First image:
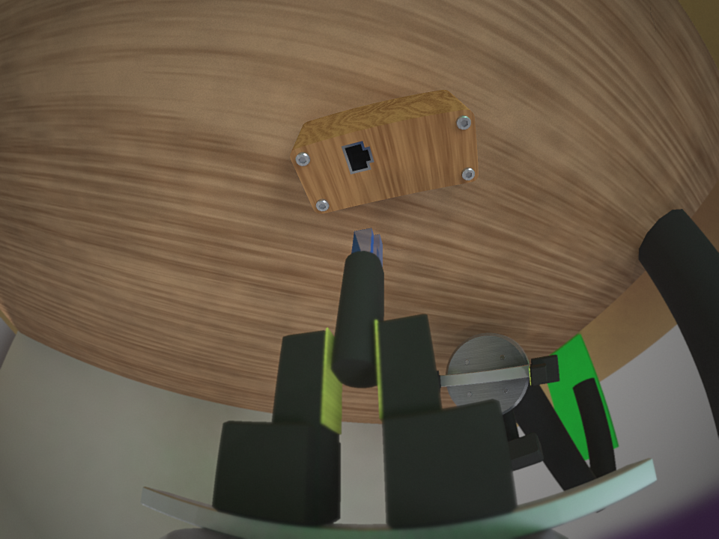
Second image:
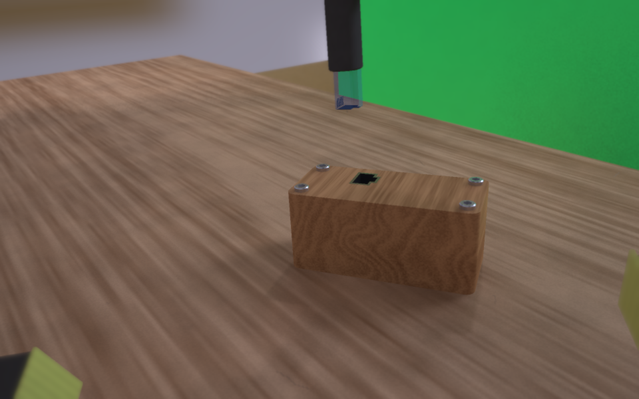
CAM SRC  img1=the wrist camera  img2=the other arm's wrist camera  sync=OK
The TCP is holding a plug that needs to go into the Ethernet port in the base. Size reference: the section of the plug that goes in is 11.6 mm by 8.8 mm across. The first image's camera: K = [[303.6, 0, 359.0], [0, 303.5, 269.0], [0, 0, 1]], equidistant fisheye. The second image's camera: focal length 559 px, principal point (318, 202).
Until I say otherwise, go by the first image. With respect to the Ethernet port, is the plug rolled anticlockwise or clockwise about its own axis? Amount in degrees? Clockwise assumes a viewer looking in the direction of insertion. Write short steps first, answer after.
Across its leading end, its midline runs from (355, 243) to (378, 239)
Matched to the Ethernet port, that would run from (355, 243) to (378, 239)
So it's rolled about 0°
Final answer: 0 deg
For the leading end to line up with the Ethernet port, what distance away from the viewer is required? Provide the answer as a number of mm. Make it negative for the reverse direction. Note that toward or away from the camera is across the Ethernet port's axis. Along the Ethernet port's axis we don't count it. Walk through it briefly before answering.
The first image: leading end at (366, 241), Ethernet port at (356, 157)
The second image: leading end at (348, 107), Ethernet port at (363, 178)
Let g be the gap along the axis, d the offset away from the first image's camera, and s the offset to the right in the first image
s ≈ 3.1 mm
In the first image it looks 30.9 mm out along the axis: 0.43 g + 0.9 d - 0.02 s = 30.9
In the second image it looks 29.0 mm out along the axis: 0.93 g - 0.32 d - 0.19 s = 29.0
Solving: g = 37.5 mm, d = 16.5 mm
Final answer: -16.5
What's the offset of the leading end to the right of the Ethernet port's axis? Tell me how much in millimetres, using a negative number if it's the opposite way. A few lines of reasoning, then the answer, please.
Leading end at (366, 241), Ethernet port at (356, 157)
Gap along the axis ≈ 37.4 mm
Pushed straight in, it lands at (364, 189)
Its miss has a component of 6.8 px to the right
Scale that way ≈ 2.21 px/mm
Offset = 6.8 / 2.21 = 3.1 mm
Final answer: 3.1
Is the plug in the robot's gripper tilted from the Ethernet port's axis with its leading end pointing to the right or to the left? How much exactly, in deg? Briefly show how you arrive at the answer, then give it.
Leading end at (366, 241)
50 mm back along its center line: (358, 360)
If it were straight, that would be at (372, 365)
The difference has a component of 13.6 px to the left
At about 3.78 px/mm, that's 13.6 / 3.78 = 3.6 mm
Its tail end leans asin(3.6 / 50) = 4° that way, so its leading end points to the right
Final answer: Right, 4 deg
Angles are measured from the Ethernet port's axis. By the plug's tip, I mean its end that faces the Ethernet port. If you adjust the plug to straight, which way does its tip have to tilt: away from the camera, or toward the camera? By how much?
Toward the camera, 4 degrees
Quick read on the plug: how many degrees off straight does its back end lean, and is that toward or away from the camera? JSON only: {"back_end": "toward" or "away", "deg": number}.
{"back_end": "toward", "deg": 4}
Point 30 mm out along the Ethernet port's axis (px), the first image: (356, 193)
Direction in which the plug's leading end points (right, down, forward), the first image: [0.06, -0.68, 0.73]
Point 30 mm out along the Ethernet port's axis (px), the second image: (362, 114)
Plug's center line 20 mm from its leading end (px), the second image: (345, 56)
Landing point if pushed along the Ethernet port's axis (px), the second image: (350, 192)
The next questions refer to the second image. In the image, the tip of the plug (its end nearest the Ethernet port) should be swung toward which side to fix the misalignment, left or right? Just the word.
left
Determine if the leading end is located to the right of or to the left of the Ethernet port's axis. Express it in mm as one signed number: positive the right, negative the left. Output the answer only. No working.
-6.0
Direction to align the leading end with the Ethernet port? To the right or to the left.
Right
